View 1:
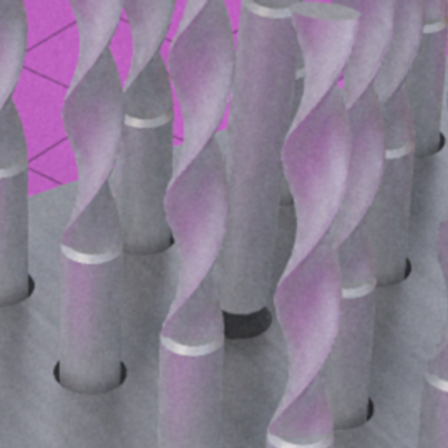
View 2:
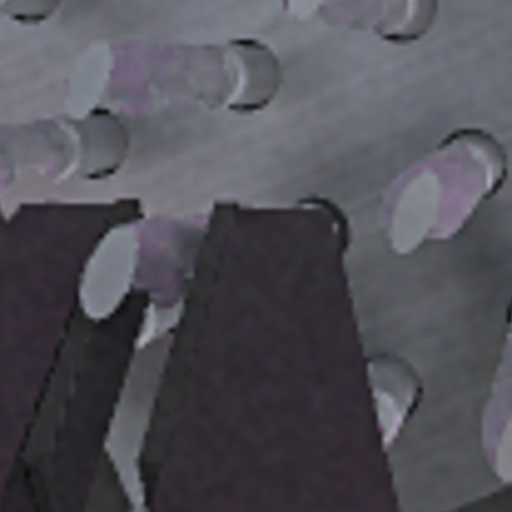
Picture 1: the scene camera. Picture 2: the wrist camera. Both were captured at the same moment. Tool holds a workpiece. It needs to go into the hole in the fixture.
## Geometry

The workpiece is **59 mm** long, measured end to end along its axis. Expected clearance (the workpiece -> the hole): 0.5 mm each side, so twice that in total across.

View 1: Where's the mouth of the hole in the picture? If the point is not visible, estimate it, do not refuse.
(236, 318)
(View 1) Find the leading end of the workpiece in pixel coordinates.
(237, 301)
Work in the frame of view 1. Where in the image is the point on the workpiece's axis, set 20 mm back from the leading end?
(264, 76)
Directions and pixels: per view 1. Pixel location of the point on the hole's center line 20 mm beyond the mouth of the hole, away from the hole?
(245, 95)
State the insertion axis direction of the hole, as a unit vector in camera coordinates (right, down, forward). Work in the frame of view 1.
[0.01, 0.79, 0.61]
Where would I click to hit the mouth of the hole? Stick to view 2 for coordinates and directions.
(314, 233)
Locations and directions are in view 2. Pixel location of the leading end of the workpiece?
(310, 234)
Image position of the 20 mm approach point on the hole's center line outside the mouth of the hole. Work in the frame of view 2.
(269, 261)
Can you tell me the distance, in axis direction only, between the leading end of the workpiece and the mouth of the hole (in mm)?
1.5 mm
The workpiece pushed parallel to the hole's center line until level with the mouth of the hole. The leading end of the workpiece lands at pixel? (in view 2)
(313, 232)
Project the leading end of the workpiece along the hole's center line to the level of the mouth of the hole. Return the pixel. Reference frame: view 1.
(236, 317)
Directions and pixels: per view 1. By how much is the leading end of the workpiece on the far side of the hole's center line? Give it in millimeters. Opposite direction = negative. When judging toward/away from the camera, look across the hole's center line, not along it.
0.1
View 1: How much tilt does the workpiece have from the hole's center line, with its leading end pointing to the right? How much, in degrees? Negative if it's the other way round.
-4
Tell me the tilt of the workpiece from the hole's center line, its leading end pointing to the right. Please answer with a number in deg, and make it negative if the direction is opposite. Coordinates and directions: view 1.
-4
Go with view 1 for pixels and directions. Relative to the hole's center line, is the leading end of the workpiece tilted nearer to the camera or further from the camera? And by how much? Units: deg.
Nearer, 1°
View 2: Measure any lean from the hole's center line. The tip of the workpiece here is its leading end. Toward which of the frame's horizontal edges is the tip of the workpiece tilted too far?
Toward the bottom edge
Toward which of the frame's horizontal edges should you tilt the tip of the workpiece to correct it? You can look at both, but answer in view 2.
Toward the top edge
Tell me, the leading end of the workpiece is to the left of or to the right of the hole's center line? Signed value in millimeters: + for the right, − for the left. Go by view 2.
-0.1
